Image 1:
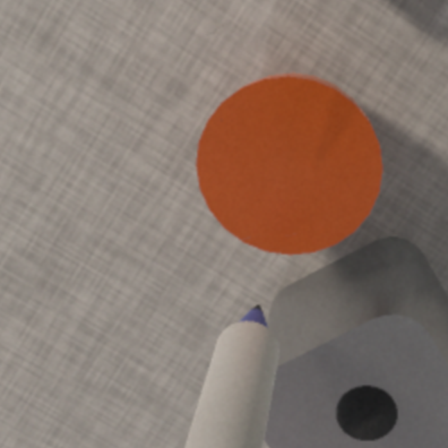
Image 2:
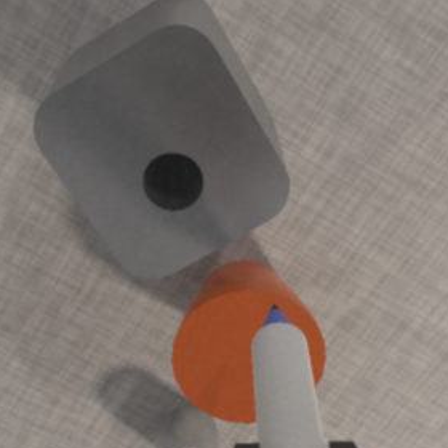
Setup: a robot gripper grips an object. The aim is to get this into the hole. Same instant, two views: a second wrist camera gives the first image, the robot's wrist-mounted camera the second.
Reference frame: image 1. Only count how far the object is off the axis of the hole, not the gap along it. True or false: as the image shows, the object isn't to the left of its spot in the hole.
False
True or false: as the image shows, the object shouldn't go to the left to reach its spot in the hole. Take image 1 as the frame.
True
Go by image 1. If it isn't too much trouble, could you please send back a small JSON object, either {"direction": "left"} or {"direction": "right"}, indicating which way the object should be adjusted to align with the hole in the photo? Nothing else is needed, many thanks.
{"direction": "right"}
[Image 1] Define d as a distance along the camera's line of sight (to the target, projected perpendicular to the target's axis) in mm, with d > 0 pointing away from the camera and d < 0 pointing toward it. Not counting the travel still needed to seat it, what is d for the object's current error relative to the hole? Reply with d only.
-25.2
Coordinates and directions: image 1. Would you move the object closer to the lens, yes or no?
No
